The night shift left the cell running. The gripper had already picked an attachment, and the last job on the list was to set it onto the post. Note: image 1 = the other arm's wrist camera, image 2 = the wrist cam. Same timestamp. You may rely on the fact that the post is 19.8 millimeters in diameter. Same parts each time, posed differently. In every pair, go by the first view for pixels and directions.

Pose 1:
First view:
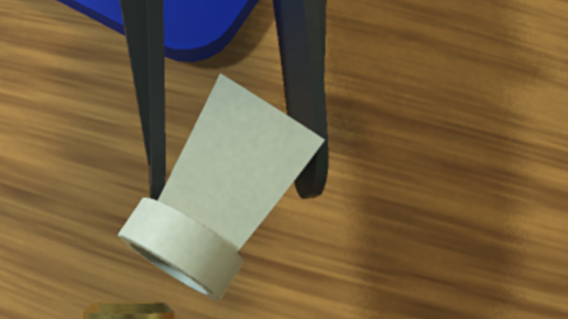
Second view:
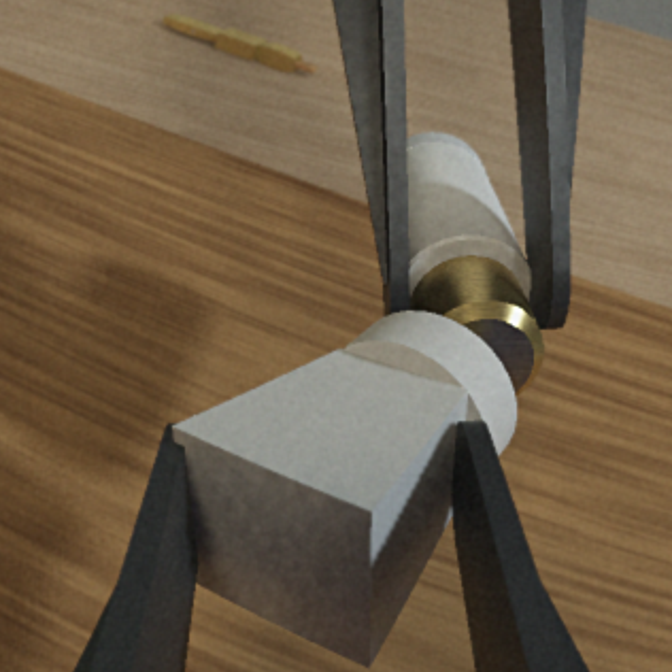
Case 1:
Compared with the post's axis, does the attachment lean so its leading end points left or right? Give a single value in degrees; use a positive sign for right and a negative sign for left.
-34

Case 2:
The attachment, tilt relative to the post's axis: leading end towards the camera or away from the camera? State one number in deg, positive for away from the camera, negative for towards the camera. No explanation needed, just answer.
-2

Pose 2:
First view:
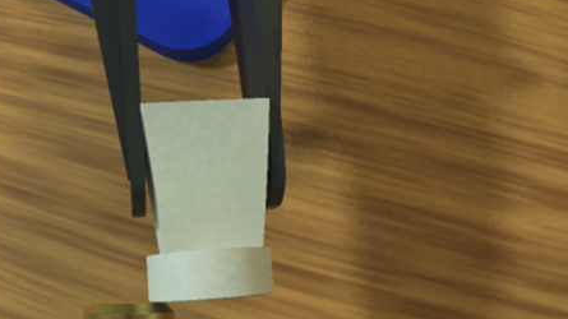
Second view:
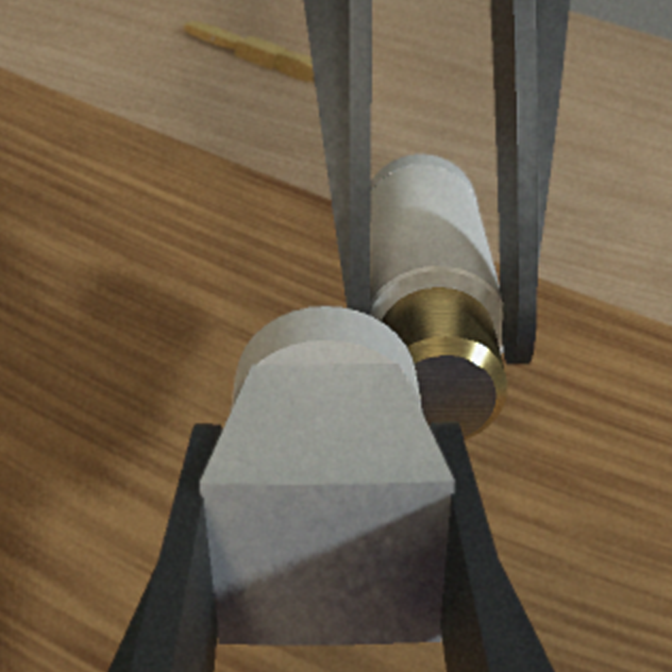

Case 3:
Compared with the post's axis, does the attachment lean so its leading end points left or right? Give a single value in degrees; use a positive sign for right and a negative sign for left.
3
